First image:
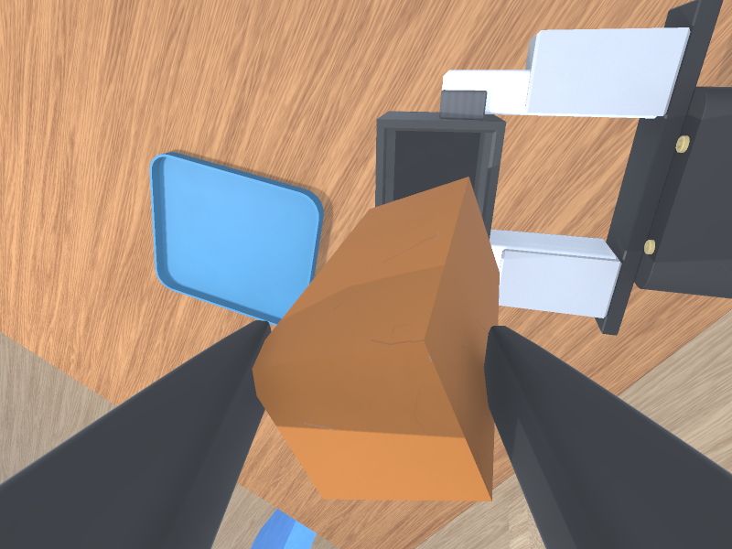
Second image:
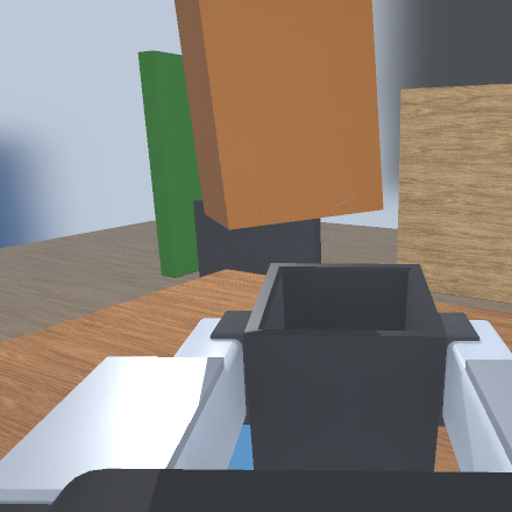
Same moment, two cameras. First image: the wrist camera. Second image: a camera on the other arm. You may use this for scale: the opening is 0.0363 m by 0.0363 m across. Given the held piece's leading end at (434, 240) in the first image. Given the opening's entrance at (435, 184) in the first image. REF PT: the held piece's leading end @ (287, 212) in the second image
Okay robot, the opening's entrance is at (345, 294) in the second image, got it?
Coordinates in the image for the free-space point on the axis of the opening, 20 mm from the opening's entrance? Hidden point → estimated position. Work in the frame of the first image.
(435, 198)

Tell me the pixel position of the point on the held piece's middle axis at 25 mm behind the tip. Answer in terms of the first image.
(420, 277)

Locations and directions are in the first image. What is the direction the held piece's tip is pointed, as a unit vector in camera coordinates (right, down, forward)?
[0.28, -0.48, 0.83]

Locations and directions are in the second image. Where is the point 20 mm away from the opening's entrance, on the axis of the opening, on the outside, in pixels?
(345, 217)

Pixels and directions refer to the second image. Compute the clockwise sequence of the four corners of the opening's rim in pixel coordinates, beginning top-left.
(282, 267), (408, 268), (426, 328), (263, 327)

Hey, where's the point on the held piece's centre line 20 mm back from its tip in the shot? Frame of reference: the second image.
(278, 124)

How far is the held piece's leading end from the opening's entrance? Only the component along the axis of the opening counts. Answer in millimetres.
21.5 mm

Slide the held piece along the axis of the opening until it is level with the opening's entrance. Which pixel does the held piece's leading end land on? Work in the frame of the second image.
(290, 294)

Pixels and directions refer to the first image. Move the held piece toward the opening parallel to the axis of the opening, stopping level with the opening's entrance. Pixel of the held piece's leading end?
(434, 220)

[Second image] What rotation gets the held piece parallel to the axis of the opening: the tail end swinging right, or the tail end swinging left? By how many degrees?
4 degrees right

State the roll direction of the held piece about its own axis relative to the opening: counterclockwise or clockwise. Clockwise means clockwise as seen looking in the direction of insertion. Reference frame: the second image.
counterclockwise

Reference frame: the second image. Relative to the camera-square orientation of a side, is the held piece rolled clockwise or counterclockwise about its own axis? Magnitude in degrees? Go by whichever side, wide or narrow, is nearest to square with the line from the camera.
16 degrees counterclockwise

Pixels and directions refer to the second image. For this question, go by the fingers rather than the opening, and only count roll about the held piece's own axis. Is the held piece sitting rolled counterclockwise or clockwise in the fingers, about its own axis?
counterclockwise

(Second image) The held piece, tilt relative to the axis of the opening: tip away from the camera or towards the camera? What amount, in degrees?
8 degrees towards

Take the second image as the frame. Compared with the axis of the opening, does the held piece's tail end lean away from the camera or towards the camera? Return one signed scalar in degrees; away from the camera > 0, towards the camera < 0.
8

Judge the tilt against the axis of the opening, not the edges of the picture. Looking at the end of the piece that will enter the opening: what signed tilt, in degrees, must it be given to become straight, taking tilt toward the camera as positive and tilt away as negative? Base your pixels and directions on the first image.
-4°

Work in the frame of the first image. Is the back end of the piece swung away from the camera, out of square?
Yes
